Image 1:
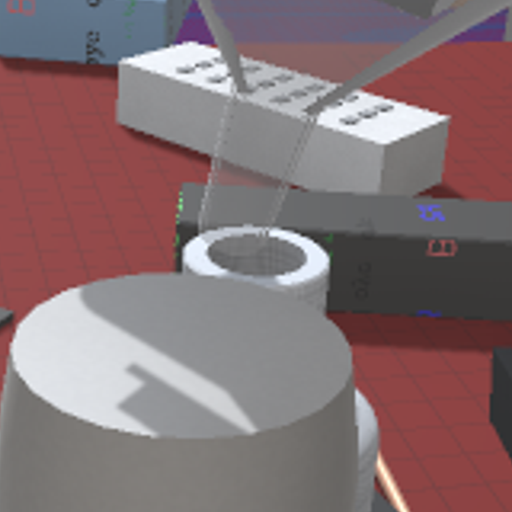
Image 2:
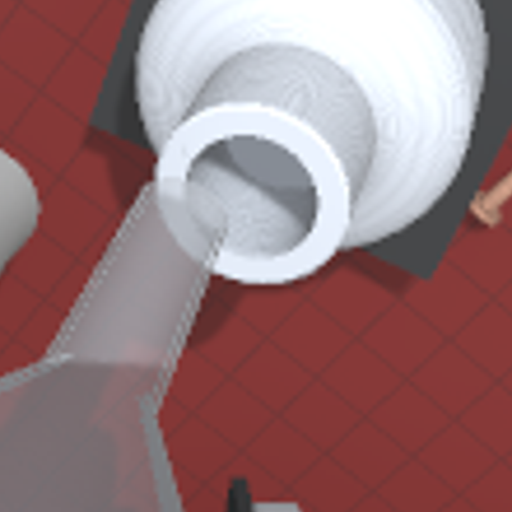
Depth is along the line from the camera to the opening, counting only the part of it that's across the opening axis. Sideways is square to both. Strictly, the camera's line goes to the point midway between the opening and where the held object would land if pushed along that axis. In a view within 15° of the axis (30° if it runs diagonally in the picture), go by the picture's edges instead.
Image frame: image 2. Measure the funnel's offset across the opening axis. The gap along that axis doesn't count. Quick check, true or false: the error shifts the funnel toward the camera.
False
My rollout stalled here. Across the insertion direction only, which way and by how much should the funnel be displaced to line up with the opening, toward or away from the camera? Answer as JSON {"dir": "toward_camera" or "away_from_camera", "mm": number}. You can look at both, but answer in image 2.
{"dir": "toward_camera", "mm": 2.3}
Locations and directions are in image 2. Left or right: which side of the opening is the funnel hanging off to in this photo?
left
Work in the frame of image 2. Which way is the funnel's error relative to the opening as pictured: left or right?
Left
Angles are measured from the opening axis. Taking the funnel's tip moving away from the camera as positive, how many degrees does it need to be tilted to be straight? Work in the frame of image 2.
20°
